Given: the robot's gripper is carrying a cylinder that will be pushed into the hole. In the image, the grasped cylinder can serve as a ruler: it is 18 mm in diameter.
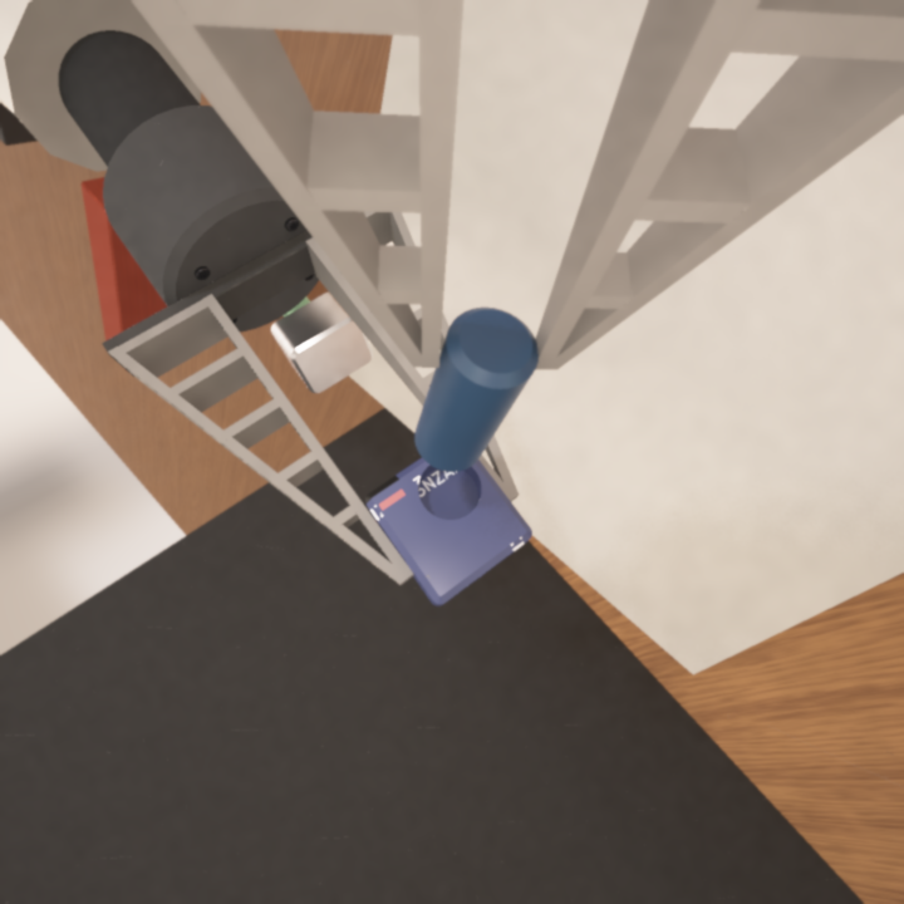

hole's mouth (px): (450, 488)
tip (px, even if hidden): (448, 442)
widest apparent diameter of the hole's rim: 63 px
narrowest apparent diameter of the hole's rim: 61 px
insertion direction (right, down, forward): [-0.07, 0.29, 0.96]
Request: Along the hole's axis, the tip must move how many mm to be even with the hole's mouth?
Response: Can't tell exactly when looking along the axis: roughly 25 to 43 mm. A look from the side would help.
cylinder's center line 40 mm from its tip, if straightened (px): (459, 376)
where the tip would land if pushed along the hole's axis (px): (443, 470)
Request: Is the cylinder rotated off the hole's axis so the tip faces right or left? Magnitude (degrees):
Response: left, 8°
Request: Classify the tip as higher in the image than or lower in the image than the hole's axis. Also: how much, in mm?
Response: higher, 5.7 mm
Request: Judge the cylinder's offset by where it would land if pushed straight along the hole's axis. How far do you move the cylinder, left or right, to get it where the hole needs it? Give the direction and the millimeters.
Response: 2.0 mm right
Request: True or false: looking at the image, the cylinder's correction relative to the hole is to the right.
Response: True
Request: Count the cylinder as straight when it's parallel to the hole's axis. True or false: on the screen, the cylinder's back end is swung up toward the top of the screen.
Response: True
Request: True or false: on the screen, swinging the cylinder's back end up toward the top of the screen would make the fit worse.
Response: True
